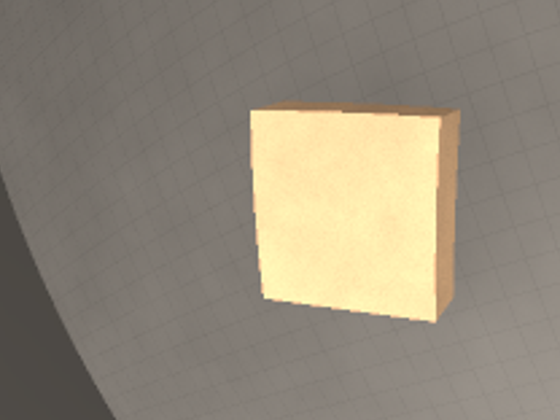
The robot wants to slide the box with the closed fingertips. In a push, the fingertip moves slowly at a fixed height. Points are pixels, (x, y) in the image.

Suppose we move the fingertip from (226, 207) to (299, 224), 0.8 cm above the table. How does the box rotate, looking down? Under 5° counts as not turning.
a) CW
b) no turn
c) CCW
c
